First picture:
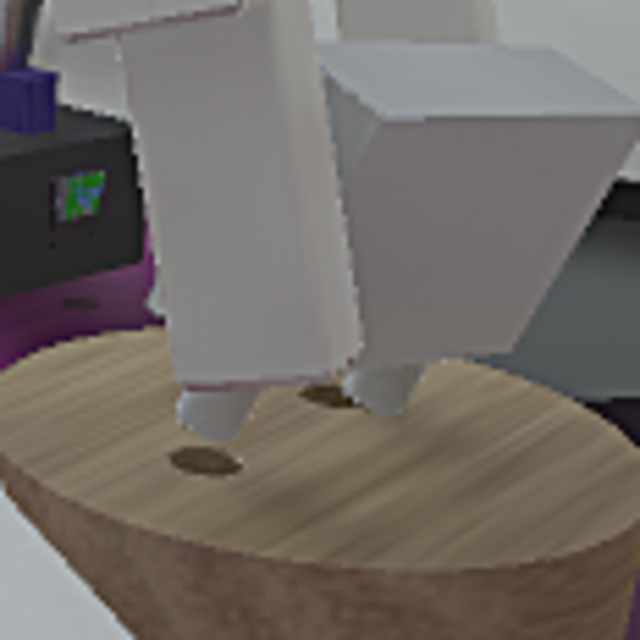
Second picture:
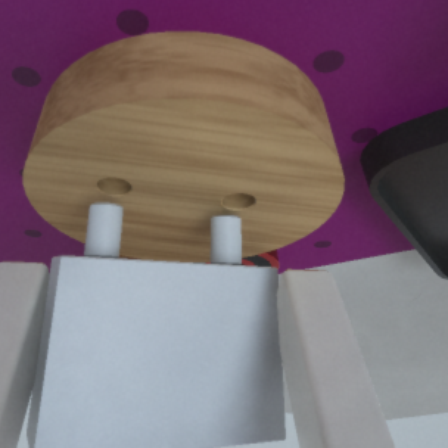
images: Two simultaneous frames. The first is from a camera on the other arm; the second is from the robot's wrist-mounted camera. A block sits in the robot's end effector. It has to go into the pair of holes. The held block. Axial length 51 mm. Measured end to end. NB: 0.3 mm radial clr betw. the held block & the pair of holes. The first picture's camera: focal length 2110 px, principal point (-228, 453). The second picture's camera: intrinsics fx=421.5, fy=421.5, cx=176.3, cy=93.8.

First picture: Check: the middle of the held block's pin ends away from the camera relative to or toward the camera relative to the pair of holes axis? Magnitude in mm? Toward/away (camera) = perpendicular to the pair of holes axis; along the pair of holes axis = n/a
Toward, 2.9 mm

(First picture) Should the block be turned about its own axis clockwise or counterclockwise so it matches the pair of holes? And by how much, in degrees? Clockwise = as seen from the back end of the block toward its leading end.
Counterclockwise, 12°

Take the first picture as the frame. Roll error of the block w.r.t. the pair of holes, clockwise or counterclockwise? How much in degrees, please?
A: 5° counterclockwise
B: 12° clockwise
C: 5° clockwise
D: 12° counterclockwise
B

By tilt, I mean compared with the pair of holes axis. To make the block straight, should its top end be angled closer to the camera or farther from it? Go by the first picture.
It should be angled farther from the camera.

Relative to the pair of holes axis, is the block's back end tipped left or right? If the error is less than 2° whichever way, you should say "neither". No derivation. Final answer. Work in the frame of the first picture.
Right

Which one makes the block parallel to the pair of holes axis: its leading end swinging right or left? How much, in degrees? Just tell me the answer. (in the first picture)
Right, 19°

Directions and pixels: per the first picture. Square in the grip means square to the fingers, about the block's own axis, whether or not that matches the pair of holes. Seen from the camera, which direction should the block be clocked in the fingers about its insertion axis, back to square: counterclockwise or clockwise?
counterclockwise

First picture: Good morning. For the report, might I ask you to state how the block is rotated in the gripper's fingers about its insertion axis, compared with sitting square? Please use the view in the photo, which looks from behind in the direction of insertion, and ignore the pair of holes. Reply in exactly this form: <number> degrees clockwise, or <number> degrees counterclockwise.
20 degrees clockwise
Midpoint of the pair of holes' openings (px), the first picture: (273, 427)
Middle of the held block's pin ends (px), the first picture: (291, 412)
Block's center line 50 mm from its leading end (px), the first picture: (469, 86)
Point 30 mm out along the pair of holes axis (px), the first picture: (301, 216)
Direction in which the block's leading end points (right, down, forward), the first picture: [-0.31, 0.79, 0.53]
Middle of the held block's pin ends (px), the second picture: (169, 211)
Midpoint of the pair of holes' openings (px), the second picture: (177, 194)
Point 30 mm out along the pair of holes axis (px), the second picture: (174, 310)
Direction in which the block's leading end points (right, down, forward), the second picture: [0.04, -0.92, 0.39]
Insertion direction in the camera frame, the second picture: [0.03, -0.73, 0.68]
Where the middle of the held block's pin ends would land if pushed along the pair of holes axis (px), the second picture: (169, 199)
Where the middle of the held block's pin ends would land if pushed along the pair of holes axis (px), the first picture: (288, 436)

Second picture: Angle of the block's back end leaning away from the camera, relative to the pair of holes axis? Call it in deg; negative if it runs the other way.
20

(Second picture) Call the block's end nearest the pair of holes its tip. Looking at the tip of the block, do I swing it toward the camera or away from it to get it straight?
Away
